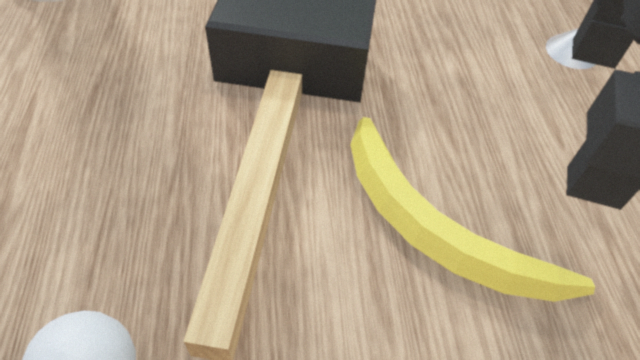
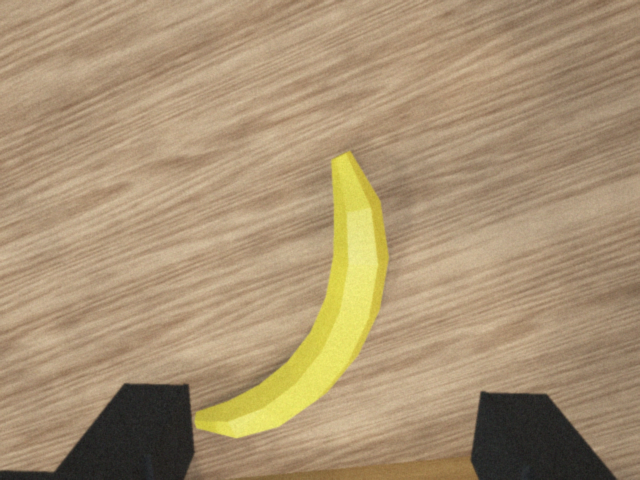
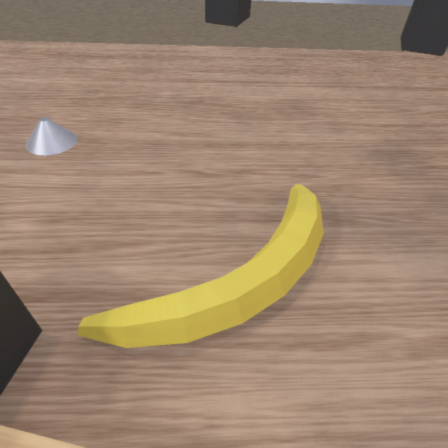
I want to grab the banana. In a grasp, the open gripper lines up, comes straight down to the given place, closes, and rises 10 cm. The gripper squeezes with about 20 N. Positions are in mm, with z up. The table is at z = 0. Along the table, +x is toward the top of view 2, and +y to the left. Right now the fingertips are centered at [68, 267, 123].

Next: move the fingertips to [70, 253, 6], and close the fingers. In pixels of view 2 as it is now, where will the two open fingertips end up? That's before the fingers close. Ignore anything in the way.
[293, 253] and [420, 256]

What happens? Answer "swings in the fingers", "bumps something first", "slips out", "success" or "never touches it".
success
